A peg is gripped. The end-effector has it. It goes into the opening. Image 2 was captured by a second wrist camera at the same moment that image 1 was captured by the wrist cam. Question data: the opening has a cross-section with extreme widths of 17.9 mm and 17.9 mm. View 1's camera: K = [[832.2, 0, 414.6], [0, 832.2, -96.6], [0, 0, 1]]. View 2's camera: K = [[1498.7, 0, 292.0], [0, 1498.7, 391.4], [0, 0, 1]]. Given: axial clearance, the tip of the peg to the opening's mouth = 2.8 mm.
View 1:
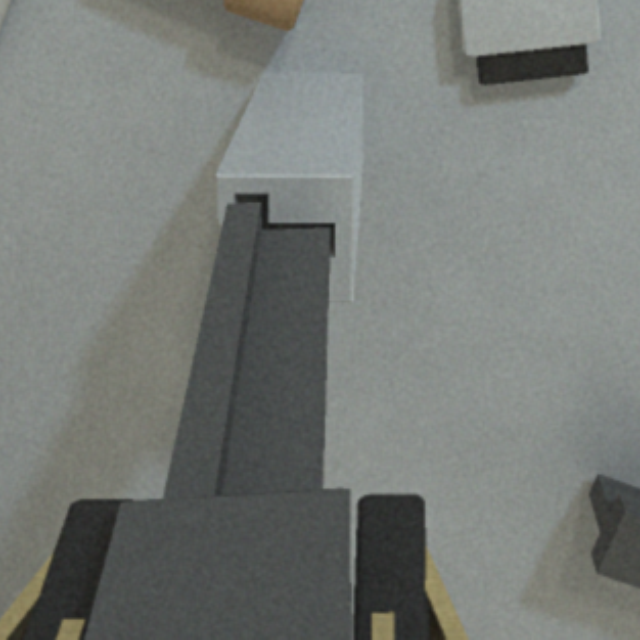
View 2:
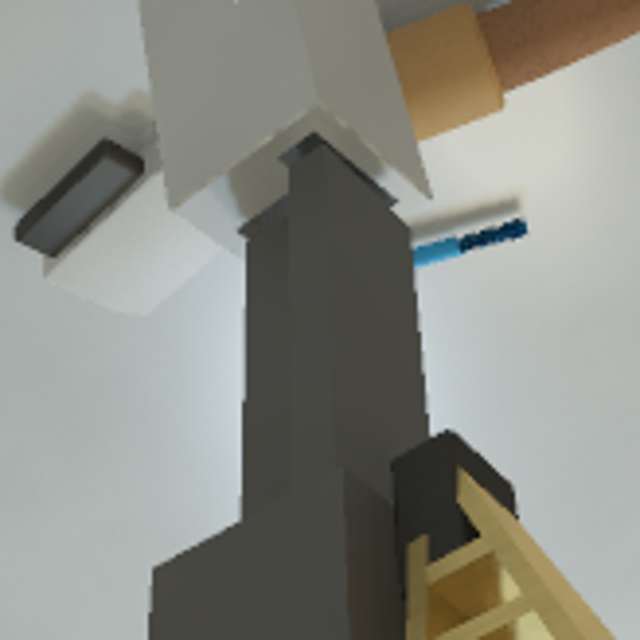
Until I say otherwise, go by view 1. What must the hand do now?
Swing the peg's back end 5° to the left and 9° toward the viewer, pivoting on its leading end. Shift the peg 0.7 mm to the right and 0.6 mm away from the viewer. Then guide it straight in.
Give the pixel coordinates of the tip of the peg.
[279, 244]
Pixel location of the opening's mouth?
[285, 240]
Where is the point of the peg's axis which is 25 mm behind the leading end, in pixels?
[266, 359]
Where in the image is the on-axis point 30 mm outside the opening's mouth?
[259, 349]
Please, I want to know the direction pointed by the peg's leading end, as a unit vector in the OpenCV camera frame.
[-0.08, -0.29, 0.95]
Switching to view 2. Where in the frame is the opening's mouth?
[303, 205]
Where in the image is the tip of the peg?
[313, 221]
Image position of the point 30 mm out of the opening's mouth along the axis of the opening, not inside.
[344, 389]
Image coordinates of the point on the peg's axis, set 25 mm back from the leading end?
[317, 362]
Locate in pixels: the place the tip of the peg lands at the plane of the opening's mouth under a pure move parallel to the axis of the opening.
[310, 206]
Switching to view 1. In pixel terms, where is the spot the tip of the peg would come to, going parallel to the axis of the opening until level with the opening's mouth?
[282, 236]
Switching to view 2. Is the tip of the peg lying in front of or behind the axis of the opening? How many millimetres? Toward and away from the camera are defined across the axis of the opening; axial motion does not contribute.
0.4 mm behind
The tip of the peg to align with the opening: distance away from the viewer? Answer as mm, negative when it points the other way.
-0.4
